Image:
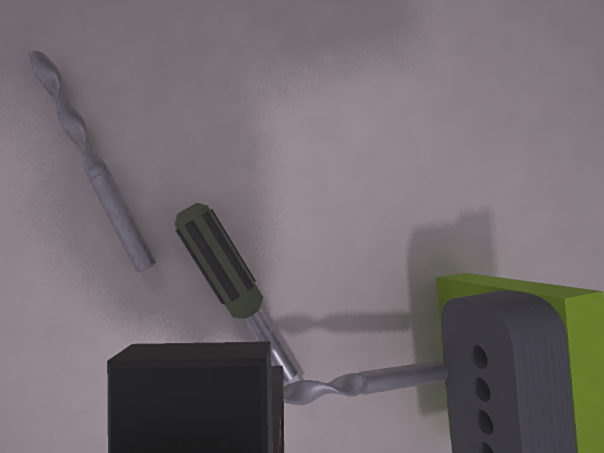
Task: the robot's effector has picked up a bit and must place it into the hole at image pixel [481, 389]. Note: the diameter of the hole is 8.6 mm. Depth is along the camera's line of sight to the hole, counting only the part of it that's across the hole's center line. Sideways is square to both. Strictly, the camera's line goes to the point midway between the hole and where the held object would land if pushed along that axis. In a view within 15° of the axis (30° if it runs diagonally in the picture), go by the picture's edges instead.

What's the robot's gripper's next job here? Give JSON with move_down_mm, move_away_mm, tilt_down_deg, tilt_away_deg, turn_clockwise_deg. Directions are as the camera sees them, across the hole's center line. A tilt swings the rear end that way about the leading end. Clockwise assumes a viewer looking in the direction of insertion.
{"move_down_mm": 9.7, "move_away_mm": -18.4, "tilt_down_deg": 3, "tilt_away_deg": 7, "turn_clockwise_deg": 0}
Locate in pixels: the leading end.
(442, 370)
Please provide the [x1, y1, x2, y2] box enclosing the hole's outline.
[472, 376, 490, 401]
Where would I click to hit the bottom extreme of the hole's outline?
(486, 401)
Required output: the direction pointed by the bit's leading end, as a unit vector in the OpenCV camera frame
[0.92, 0.03, 0.38]
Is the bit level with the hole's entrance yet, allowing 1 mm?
yes
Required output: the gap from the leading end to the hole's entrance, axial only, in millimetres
0.6 mm
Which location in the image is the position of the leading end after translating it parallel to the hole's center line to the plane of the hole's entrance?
(443, 370)
